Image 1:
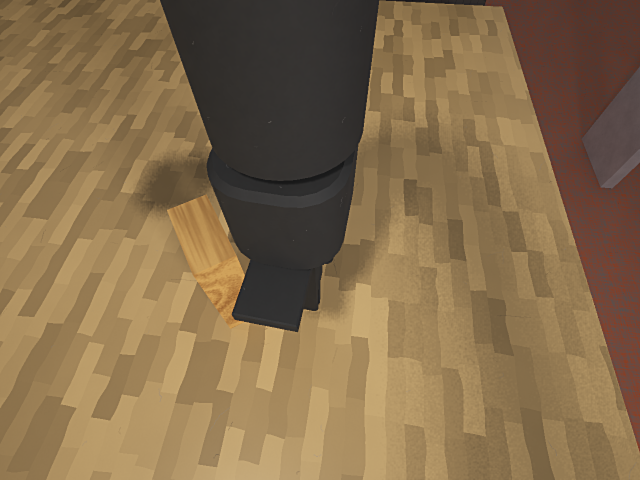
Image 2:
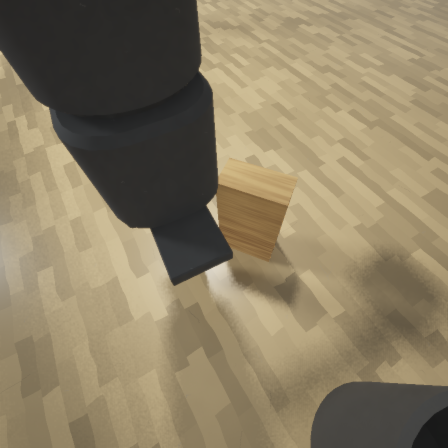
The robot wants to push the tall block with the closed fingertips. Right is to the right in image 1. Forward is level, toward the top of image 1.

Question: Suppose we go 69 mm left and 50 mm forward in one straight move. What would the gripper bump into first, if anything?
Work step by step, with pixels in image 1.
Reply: Path of the gripper's tip: [305, 300] to [202, 231]
Height above the table: 13 mm to 13 mm
After 19 mm, a finger hits the tall block at [240, 269].
Answer: The tall block
